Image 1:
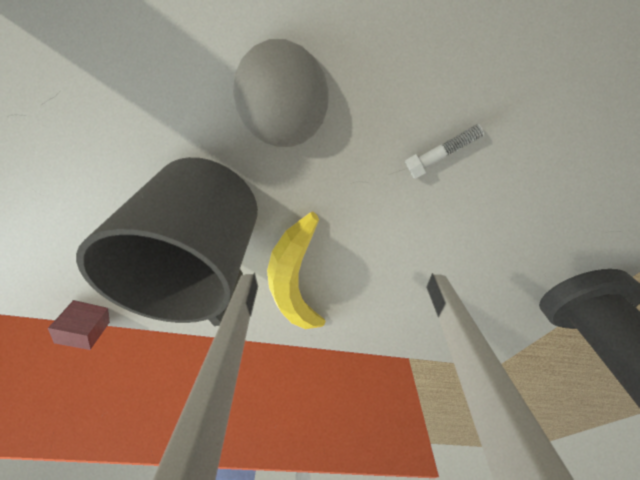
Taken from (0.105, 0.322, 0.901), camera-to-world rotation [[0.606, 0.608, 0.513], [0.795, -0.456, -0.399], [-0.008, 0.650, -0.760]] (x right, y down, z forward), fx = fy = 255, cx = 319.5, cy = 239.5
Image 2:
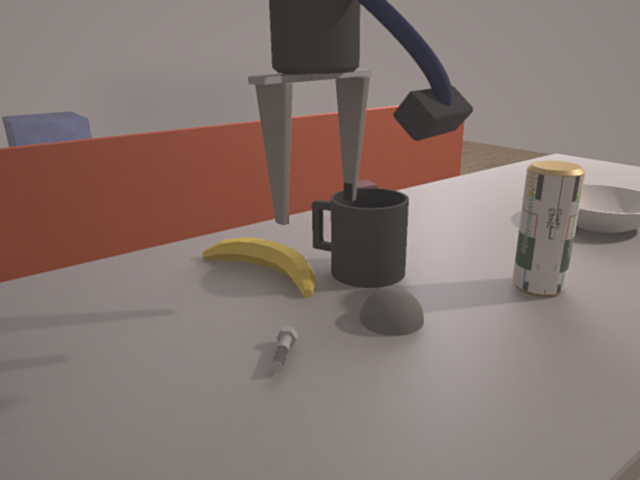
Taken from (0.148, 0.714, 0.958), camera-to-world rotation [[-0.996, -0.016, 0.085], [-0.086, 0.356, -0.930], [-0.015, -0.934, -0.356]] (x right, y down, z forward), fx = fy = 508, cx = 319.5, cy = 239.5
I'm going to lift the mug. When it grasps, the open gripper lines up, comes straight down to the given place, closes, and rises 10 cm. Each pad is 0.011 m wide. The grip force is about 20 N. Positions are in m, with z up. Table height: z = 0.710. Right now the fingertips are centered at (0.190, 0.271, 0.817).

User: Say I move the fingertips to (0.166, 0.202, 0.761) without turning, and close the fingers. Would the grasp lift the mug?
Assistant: Yes
